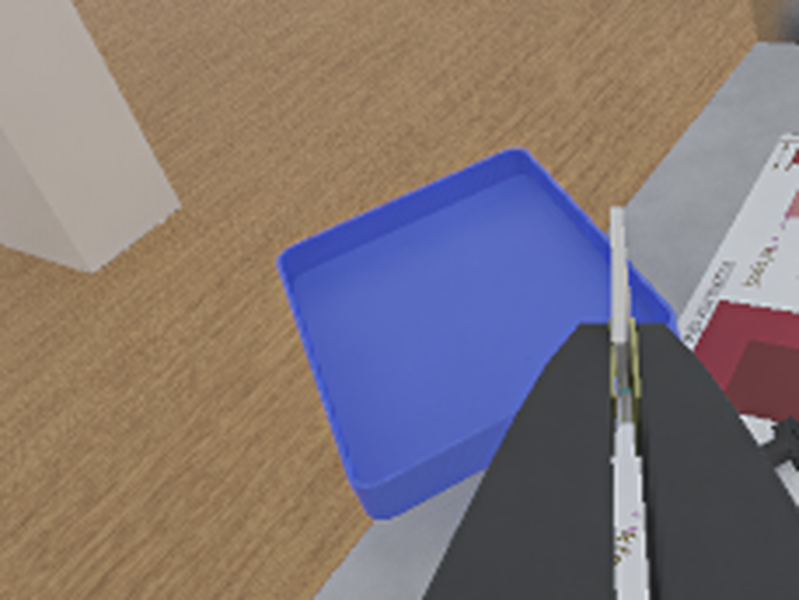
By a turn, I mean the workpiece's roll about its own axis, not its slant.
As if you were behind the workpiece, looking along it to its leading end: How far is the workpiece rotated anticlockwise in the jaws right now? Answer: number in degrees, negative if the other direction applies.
5
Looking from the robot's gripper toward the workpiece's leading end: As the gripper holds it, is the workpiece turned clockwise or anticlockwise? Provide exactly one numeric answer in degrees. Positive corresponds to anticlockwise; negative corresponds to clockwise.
5
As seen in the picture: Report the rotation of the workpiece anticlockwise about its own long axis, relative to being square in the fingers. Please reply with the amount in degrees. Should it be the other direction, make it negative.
5
